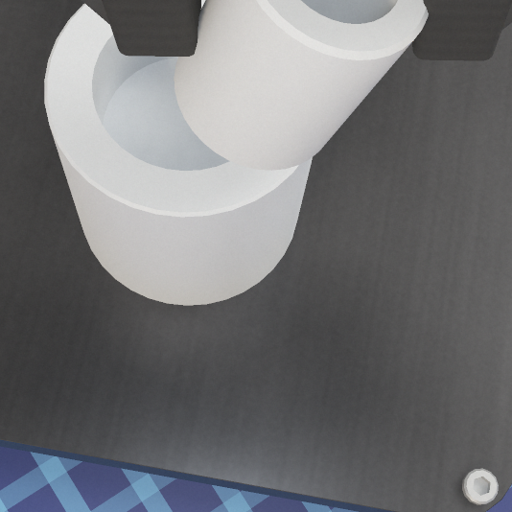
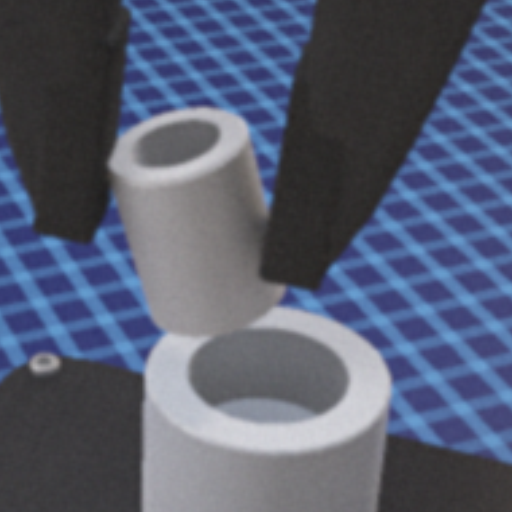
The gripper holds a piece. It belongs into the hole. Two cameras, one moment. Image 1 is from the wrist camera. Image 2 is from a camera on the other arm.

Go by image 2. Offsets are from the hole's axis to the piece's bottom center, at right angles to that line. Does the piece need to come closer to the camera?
Yes.
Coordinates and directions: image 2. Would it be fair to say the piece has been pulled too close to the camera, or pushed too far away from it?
pushed
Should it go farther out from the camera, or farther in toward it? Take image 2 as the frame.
Farther in toward the camera, 5.8 mm.
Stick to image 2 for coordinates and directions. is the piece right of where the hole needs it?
no
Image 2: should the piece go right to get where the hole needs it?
yes
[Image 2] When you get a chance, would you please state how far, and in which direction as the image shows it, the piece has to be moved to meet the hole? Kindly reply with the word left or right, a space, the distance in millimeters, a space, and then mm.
right 7.5 mm
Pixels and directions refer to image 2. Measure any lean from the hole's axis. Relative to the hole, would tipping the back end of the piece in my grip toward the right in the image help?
Yes
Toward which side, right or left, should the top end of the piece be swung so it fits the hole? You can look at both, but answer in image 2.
right
